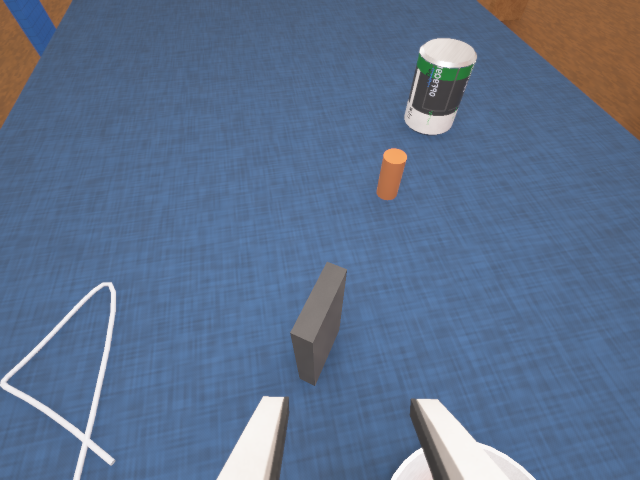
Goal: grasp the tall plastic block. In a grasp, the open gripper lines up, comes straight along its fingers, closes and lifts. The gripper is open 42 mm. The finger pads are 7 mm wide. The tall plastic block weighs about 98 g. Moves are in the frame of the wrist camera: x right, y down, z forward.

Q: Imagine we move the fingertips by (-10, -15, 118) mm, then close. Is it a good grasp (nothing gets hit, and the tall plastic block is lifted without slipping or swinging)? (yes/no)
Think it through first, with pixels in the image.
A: Open fingertips: (290, 300) and (350, 300)
Their height above the table: 110 mm
Way in: clear.
The fingers overlap it by 18 mm from their tips.
Width at the pads: 24 mm
Once gripped, the pads press on it head-on.
Weight: about 98 g
Center of mass: (320, 331)
The pads can hold that.
Answer: yes

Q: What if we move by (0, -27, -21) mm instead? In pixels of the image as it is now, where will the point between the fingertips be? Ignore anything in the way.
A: (355, 348)

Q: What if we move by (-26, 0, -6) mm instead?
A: (272, 413)
